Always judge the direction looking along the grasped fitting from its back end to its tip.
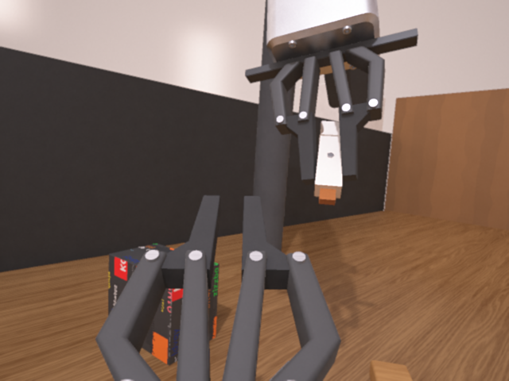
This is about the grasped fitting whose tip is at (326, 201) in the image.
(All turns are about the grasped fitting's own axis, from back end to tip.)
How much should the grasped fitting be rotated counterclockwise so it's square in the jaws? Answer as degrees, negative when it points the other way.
-14
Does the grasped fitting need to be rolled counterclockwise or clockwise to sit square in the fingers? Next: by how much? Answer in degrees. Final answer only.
Clockwise, 14°
